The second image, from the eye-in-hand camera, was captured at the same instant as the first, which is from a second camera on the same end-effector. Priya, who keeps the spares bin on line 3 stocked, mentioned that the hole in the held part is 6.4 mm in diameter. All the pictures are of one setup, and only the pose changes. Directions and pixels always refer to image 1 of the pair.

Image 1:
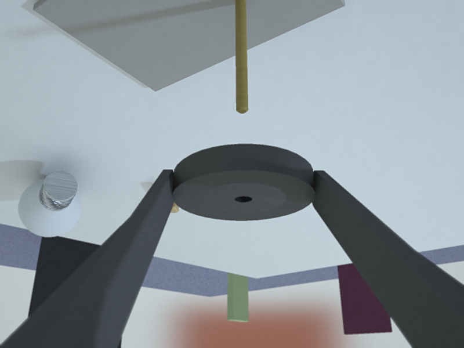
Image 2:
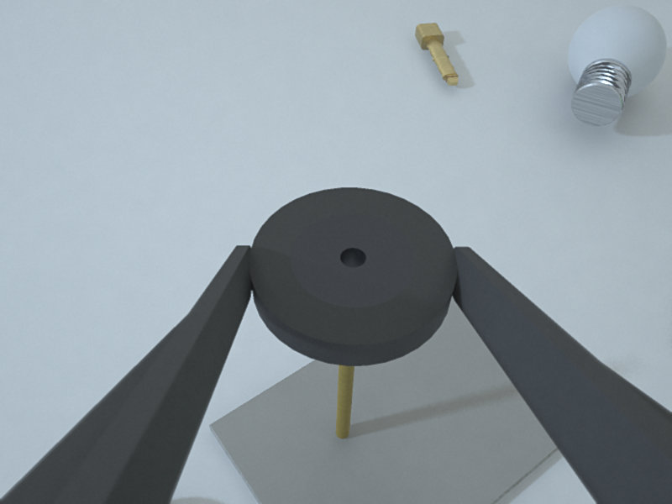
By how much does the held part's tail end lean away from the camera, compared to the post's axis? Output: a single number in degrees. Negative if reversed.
0
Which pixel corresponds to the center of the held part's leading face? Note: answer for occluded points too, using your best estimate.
[243, 174]
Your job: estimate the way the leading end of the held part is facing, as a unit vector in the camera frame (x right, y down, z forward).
[0.00, -0.92, 0.40]

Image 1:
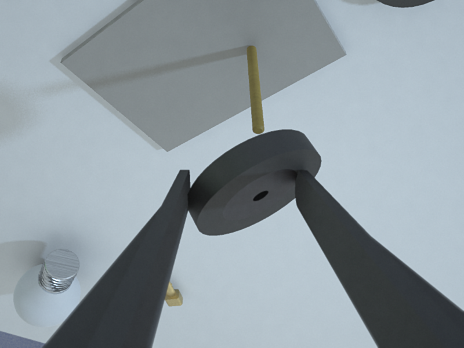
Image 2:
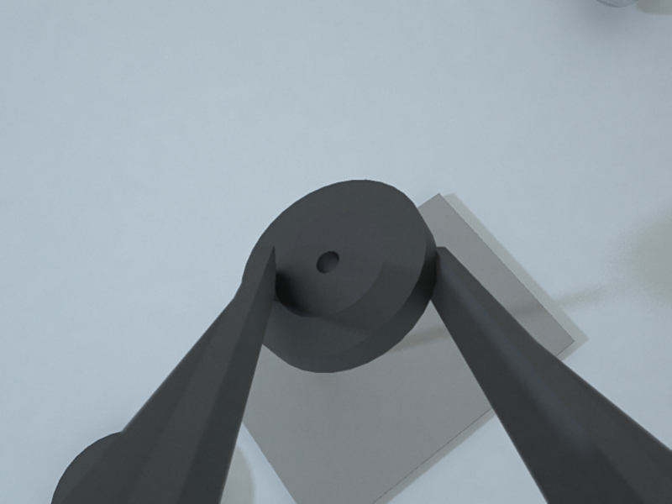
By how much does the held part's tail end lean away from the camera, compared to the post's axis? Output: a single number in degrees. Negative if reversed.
15
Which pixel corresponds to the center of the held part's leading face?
[247, 175]
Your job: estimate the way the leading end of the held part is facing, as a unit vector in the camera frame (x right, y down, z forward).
[-0.46, -0.78, 0.42]

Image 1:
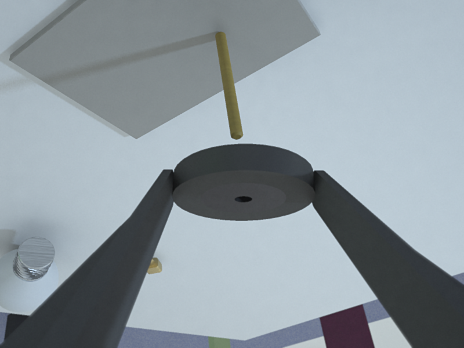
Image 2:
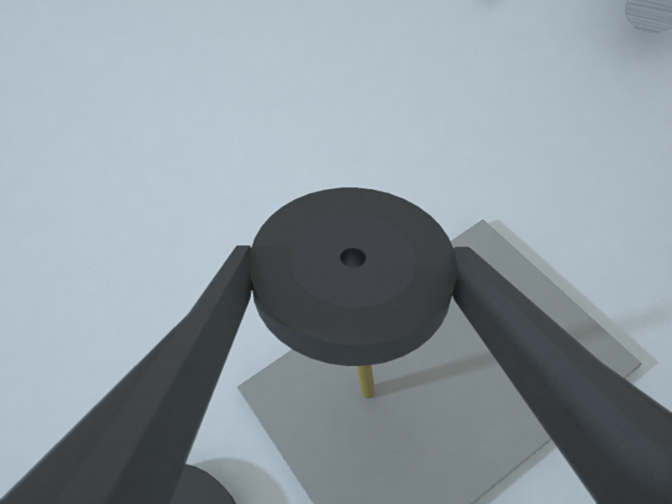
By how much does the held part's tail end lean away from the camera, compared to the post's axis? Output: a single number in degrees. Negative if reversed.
8
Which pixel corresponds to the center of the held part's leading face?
[243, 174]
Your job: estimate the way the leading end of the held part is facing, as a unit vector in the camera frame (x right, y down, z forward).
[0.00, -0.92, 0.40]
